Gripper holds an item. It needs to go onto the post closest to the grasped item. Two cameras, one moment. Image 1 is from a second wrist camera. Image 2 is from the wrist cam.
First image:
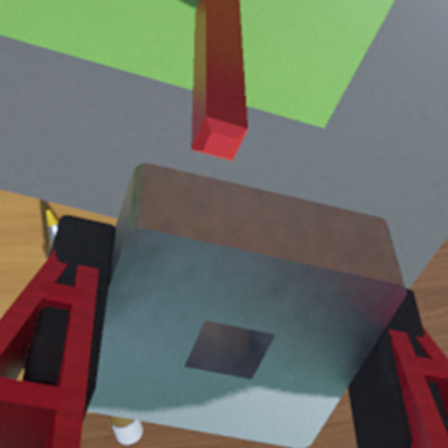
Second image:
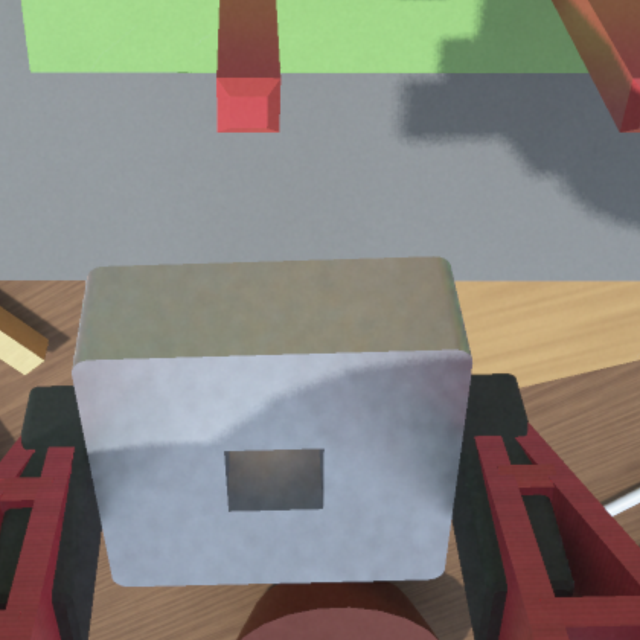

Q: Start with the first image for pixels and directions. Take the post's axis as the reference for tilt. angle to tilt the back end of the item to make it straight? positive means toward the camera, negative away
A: -1.8°
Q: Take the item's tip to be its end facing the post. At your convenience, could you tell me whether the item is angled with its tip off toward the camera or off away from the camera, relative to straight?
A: Away
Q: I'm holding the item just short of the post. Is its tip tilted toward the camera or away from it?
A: Away from the camera.
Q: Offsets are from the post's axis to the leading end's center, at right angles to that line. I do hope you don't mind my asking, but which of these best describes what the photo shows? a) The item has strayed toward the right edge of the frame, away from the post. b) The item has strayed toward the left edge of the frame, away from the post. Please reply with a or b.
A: a
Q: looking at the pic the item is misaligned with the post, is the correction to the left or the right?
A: to the left
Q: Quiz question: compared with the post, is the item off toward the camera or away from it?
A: Toward it
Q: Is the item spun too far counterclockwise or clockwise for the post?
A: Counterclockwise
